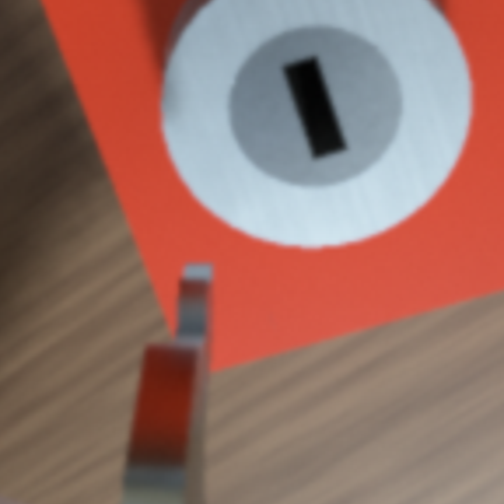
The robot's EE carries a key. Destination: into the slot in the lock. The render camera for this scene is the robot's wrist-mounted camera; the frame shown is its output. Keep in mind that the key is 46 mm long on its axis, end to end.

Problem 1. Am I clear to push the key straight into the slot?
Not yet. Tilt the key's rear end 3° to the right, pivoting on its tip. Turn it 17° anticlockwise, as seen from its rear end. Move the key 10.1 mm to the right and 10.5 mm nearer to the camera. Then slide it straight in.
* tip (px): (200, 276)
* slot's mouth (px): (314, 108)
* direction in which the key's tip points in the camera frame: [0.13, -0.34, 0.93]

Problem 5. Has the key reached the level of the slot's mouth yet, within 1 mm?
no
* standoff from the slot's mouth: 6.9 mm
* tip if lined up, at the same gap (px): (321, 140)
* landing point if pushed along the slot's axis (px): (200, 238)
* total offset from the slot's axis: 14.6 mm
